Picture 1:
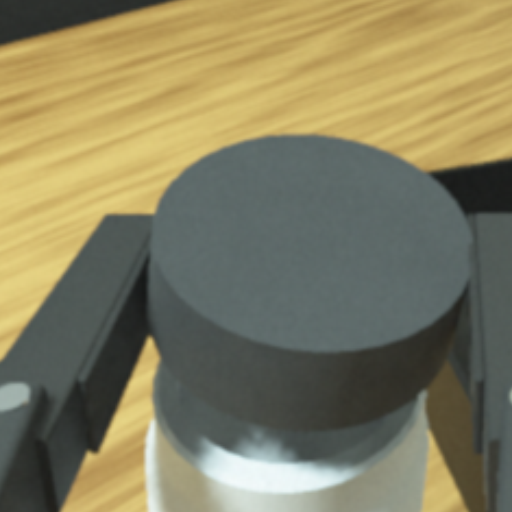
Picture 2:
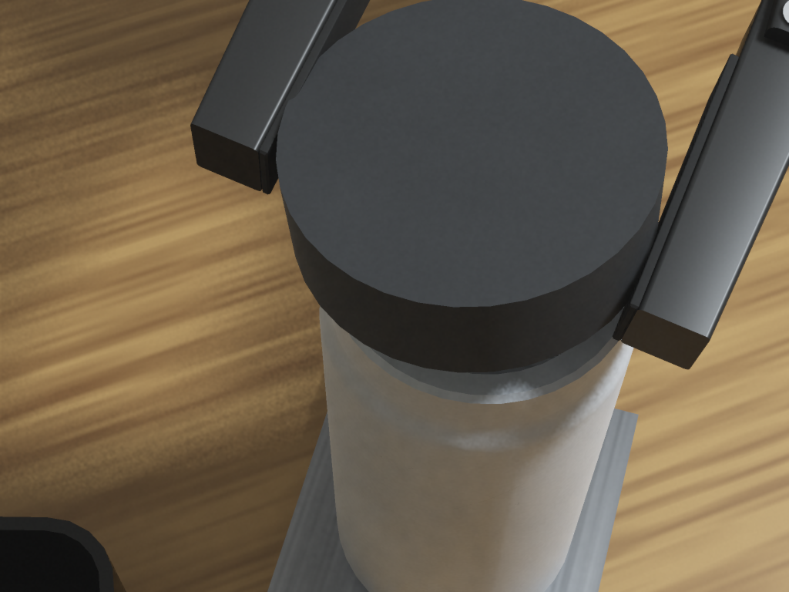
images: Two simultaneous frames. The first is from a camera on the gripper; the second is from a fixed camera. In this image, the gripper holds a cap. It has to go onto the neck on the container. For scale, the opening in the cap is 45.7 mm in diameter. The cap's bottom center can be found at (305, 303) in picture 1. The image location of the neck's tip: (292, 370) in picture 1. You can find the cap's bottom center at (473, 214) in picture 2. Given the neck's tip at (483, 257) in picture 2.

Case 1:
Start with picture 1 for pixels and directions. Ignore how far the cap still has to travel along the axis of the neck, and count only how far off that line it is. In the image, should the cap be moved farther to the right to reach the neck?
No
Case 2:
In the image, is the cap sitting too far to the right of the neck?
Yes
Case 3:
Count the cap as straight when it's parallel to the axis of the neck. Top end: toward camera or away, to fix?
away
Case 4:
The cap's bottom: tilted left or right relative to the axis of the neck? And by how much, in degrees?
Left, 5 deg
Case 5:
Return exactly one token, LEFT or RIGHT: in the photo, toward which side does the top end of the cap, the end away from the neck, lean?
RIGHT
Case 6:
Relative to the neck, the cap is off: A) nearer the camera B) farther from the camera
B
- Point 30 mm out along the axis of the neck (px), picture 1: (296, 222)
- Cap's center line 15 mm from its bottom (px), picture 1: (316, 231)
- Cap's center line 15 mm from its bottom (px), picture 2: (470, 144)
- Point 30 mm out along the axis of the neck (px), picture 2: (497, 136)
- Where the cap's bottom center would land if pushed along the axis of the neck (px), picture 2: (468, 262)
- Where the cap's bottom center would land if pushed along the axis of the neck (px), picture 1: (303, 363)
